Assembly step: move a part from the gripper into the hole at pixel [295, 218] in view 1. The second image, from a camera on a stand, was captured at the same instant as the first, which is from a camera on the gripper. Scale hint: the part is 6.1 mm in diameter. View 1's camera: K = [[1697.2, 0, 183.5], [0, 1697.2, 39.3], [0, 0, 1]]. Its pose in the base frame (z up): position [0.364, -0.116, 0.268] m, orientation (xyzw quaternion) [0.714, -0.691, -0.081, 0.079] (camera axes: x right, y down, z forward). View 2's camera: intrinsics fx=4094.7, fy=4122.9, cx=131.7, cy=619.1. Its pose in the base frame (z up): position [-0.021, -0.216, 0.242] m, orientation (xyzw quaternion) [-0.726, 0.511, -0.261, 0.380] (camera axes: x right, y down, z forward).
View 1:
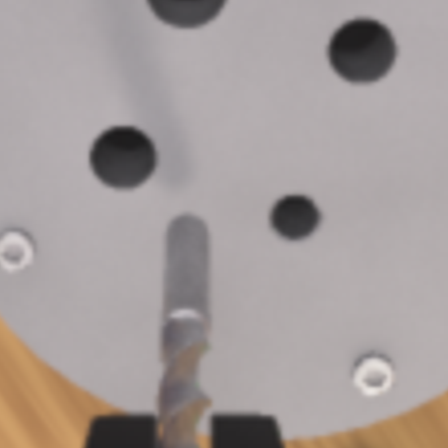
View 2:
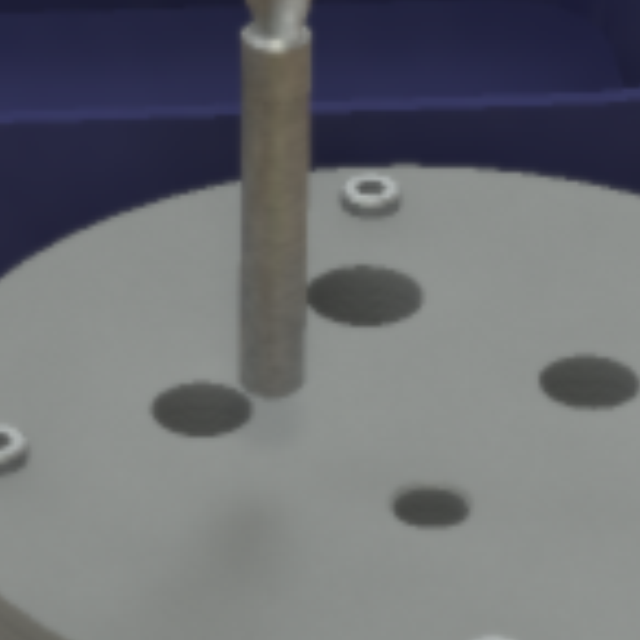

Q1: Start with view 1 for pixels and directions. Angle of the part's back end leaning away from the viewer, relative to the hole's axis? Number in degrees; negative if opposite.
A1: 0
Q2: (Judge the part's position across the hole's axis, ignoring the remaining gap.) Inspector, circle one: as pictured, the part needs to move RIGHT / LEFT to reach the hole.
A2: Right
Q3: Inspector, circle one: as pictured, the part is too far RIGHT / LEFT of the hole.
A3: Left
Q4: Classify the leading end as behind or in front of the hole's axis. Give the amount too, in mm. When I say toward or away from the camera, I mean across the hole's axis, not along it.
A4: In front, 2.3 mm
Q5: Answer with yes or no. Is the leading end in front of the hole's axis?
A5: Yes
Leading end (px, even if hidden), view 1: (187, 233)
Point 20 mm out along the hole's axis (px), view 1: (304, 267)
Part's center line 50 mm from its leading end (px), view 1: (185, 384)
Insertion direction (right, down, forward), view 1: [0.01, -0.22, 0.97]
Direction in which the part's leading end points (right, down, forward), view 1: [0.01, -0.22, 0.97]
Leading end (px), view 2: (271, 385)
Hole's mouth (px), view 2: (430, 504)
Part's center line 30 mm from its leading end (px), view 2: (275, 92)
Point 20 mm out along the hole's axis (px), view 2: (438, 316)
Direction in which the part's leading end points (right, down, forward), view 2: [0.01, 0.82, 0.58]
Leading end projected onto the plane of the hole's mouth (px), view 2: (270, 470)
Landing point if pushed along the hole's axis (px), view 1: (187, 211)
